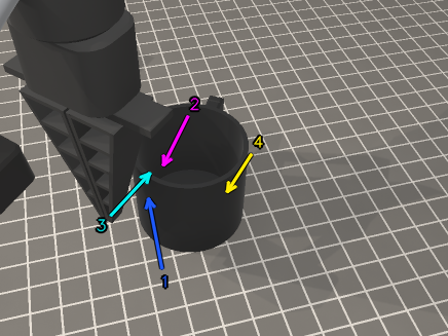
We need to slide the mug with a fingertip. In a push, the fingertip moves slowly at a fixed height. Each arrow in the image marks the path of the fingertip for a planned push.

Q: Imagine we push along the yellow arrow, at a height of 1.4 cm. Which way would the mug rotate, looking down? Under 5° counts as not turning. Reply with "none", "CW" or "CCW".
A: CW
